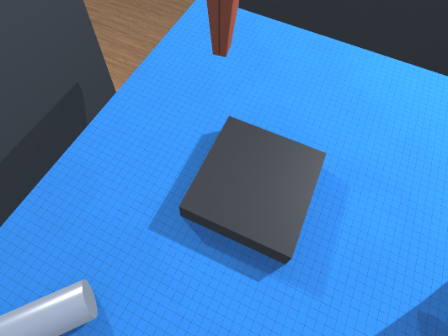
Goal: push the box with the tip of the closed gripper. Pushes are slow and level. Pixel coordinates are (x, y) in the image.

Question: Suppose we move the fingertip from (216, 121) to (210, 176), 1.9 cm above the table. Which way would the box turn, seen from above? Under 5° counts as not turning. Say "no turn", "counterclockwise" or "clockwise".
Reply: counterclockwise
